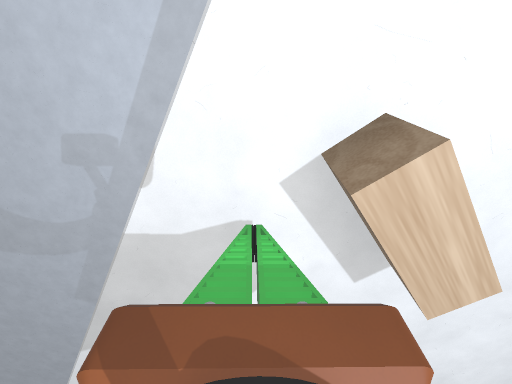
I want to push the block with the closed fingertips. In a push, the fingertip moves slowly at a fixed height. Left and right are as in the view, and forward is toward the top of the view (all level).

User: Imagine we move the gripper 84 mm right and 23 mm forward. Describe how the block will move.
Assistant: It slides, and turns clockwise by about 30° (seen from above).
